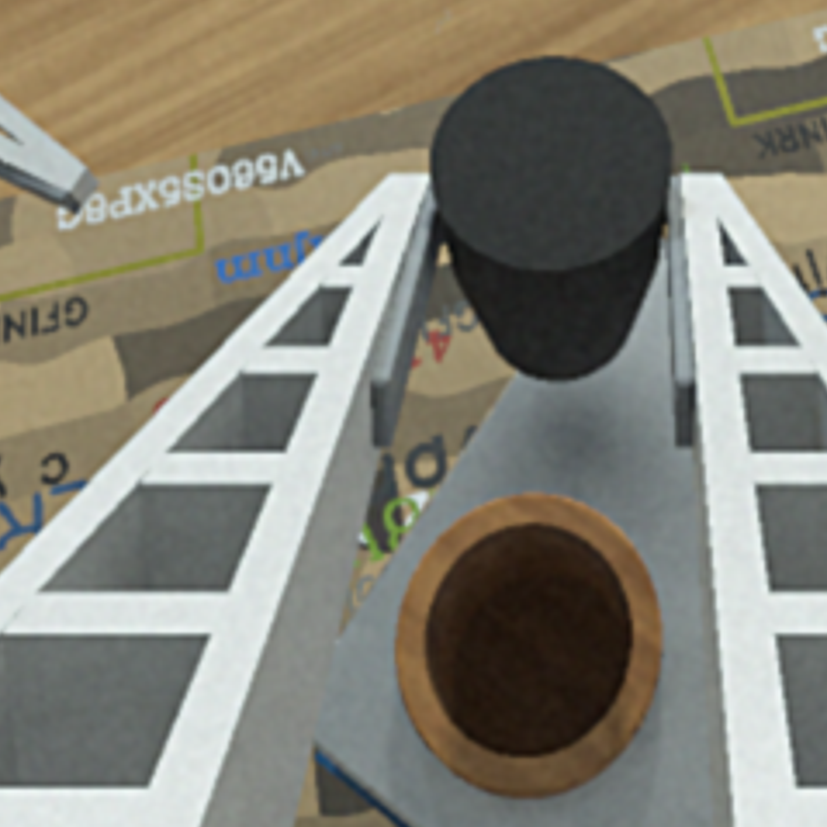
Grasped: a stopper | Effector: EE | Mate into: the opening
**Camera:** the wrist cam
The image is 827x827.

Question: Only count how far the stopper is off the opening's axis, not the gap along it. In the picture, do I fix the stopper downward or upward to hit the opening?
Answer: Fix it downward in the picture.
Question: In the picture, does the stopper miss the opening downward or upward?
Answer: It misses upward in the picture.
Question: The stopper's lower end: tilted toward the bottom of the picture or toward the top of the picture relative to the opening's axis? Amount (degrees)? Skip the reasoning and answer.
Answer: down, 7 degrees
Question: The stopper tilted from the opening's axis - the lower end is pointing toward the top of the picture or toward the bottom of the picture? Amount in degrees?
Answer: down, 7 degrees
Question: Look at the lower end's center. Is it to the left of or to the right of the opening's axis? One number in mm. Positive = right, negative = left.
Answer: 4
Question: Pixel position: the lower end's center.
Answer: (559, 307)
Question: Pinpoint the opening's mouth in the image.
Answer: (528, 635)
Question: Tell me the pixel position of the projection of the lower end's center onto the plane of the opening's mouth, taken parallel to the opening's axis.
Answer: (565, 360)
